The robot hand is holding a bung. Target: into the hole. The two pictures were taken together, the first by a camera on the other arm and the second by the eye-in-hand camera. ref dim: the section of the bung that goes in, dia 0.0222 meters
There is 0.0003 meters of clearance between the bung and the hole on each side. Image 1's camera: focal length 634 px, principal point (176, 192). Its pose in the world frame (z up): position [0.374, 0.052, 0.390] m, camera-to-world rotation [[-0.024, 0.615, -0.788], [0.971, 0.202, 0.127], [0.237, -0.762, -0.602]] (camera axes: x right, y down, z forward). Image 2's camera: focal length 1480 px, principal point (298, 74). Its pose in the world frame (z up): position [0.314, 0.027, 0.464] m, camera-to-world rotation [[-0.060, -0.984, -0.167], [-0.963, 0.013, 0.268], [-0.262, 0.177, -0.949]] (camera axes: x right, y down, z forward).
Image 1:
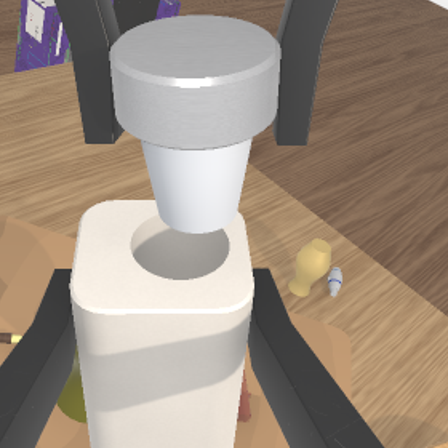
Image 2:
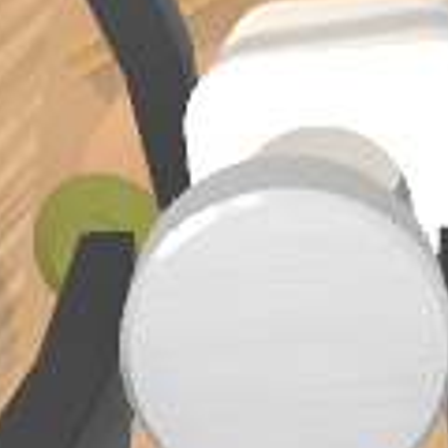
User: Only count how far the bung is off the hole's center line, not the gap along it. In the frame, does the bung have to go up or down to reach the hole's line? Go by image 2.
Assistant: It has to go down in the frame.

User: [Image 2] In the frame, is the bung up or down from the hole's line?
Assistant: It's up from the line in the frame.

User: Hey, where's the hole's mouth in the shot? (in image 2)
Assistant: (321, 215)

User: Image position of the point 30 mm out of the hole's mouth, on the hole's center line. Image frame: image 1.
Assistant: (182, 134)

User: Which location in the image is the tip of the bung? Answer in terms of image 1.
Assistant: (197, 208)

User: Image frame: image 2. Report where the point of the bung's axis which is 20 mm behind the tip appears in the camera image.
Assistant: (287, 288)

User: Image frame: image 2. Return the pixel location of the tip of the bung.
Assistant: (286, 228)

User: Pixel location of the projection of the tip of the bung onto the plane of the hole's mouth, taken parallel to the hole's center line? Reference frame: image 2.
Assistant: (291, 202)

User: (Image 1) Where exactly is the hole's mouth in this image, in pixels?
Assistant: (180, 243)

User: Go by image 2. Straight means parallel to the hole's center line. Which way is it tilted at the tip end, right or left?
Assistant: left

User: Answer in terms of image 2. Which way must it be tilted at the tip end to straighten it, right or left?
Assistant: right

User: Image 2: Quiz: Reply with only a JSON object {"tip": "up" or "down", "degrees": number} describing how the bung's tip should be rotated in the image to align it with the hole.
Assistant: {"tip": "down", "degrees": 3}

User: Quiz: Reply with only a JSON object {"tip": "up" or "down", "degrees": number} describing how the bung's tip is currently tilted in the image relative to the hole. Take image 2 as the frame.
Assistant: {"tip": "up", "degrees": 3}

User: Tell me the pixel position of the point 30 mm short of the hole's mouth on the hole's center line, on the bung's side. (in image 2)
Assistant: (314, 288)

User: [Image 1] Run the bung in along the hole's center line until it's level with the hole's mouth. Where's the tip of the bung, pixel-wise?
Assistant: (195, 249)

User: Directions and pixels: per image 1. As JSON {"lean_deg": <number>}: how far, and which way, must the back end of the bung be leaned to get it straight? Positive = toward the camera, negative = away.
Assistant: {"lean_deg": 3}

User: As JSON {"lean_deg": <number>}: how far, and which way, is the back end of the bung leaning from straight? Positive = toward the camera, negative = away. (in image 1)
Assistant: {"lean_deg": -3}
